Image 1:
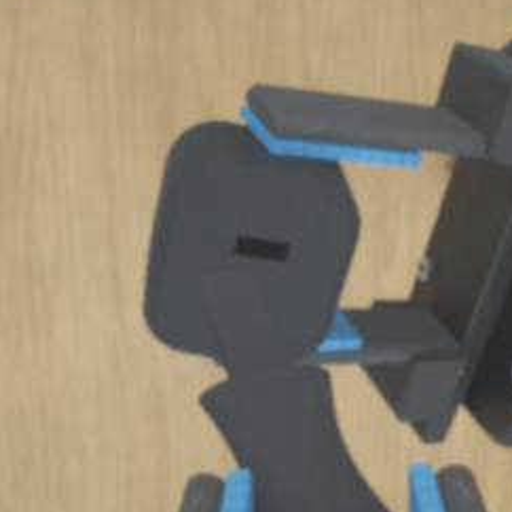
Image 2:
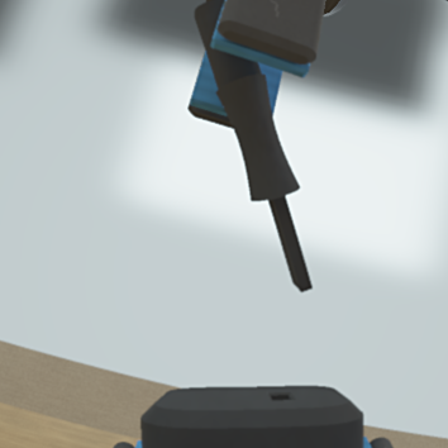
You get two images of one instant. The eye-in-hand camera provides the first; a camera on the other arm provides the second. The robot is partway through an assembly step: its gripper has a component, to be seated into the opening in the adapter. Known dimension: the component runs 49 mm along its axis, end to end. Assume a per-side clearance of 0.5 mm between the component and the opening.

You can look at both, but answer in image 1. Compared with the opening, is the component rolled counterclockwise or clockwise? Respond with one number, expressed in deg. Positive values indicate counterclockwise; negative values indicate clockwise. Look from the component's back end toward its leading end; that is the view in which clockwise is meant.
4.2

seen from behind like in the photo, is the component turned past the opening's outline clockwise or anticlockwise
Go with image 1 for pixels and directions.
anticlockwise

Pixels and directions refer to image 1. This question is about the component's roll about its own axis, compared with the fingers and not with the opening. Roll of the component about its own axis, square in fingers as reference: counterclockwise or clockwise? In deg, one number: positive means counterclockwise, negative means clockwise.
-17.0

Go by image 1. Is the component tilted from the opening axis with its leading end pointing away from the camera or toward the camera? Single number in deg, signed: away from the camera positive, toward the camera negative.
-22.1

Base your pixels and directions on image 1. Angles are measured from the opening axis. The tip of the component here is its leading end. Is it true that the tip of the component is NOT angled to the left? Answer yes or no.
no

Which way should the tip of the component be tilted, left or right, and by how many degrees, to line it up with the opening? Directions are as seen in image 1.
Right, 12.0 degrees

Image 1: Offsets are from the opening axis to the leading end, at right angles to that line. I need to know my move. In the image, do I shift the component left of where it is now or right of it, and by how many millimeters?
Right of it, 5.5 mm

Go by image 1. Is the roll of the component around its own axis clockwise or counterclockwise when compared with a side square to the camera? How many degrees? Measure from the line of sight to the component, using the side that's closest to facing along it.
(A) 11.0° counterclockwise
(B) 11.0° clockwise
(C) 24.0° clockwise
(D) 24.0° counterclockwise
C

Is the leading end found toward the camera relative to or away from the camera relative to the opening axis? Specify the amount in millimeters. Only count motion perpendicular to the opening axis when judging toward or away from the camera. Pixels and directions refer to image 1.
6.6 mm toward

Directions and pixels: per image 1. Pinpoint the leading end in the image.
(222, 276)

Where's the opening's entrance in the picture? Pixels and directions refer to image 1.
(262, 250)

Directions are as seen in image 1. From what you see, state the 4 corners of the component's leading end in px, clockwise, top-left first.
(197, 273), (250, 268), (247, 279), (194, 284)

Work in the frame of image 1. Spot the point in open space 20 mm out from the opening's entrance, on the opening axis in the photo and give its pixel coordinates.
(275, 327)

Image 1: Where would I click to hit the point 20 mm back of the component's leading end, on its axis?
(276, 415)

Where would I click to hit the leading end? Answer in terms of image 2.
(302, 286)

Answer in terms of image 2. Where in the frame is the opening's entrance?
(281, 396)

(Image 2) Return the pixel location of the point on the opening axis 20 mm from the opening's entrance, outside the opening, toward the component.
(278, 268)

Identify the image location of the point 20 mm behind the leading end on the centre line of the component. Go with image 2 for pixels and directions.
(268, 173)

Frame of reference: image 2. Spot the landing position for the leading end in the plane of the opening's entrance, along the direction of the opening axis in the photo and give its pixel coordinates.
(304, 389)

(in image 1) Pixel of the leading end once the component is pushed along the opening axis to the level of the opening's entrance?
(218, 213)

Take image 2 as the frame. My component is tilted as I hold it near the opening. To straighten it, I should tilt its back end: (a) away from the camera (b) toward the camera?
a

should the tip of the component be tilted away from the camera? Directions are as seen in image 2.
no
